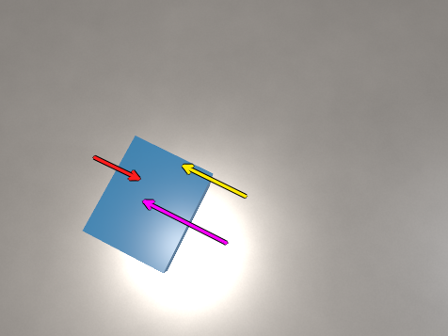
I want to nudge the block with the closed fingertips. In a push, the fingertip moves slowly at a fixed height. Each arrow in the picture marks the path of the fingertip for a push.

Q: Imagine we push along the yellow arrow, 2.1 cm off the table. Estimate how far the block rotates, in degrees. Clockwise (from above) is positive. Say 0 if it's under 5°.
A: -27
